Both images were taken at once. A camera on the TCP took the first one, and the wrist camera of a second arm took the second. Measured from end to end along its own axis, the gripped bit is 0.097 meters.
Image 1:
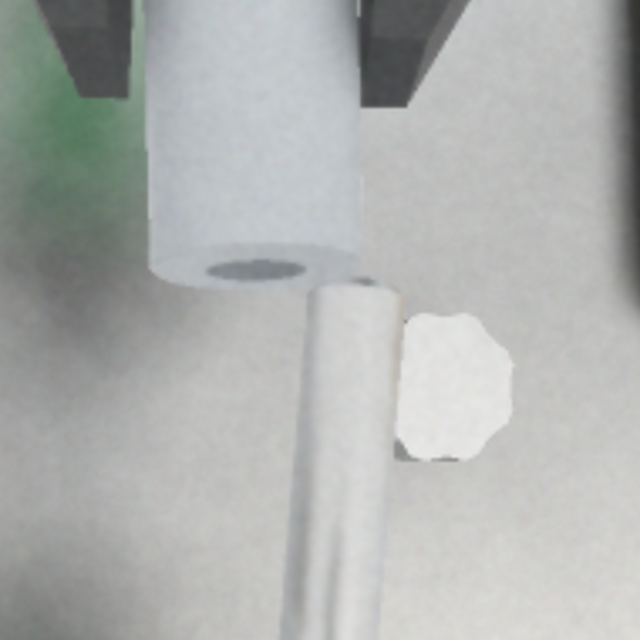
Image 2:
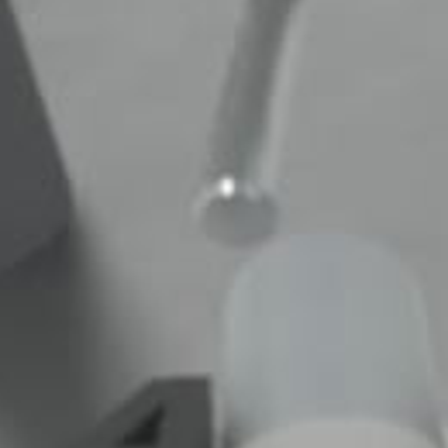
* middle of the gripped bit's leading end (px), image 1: [357, 287]
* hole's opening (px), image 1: [256, 270]
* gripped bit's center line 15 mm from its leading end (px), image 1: [342, 465]
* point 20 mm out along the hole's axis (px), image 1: [260, 492]
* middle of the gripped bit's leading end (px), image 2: [234, 221]
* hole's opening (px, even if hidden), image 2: [324, 308]
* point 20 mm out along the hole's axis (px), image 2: [317, 193]
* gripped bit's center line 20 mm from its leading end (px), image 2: [256, 107]
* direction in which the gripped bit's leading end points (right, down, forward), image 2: [-0.05, 0.53, -0.85]
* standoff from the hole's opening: 3.3 mm
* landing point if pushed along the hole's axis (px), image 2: [234, 241]
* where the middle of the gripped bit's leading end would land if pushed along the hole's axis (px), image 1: [356, 248]
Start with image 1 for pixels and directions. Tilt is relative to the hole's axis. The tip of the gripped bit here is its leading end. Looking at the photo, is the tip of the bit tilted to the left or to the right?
To the right.
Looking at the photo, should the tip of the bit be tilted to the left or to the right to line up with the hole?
To the left.
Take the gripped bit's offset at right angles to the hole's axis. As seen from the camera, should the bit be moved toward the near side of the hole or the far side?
far
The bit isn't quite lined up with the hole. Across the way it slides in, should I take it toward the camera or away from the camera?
away
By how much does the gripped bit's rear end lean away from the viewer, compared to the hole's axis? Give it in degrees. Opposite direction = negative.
-3.2
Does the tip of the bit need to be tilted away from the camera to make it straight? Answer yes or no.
no
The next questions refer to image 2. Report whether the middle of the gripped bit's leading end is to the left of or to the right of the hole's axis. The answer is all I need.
left
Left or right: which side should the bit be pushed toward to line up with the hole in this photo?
right
